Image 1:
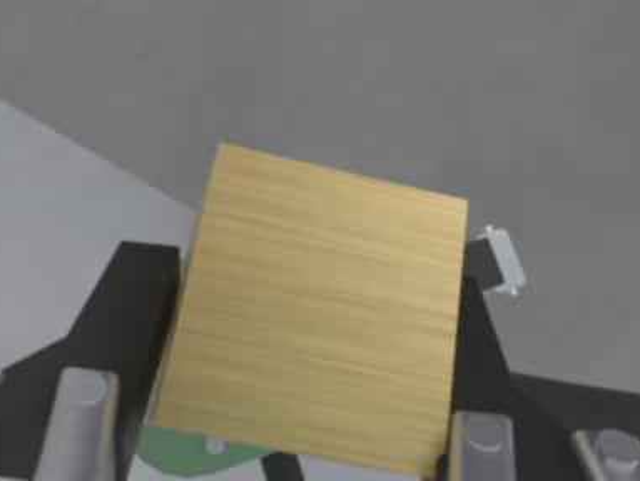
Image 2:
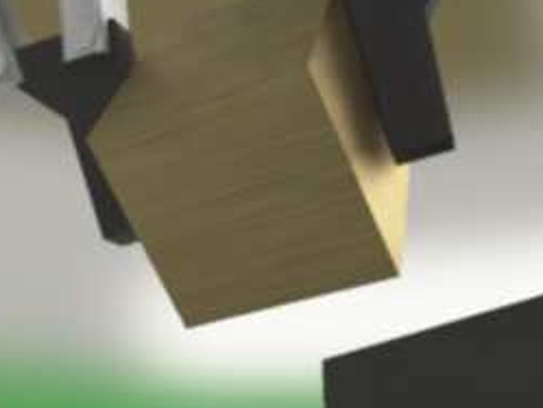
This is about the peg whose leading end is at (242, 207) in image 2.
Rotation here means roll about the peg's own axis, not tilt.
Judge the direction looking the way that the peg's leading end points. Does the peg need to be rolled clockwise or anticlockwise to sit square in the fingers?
anticlockwise

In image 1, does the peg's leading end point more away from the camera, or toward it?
away

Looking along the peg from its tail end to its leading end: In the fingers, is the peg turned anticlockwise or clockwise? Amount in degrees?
5 deg clockwise

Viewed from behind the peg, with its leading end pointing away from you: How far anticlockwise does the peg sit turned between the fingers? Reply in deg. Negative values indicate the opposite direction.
-5
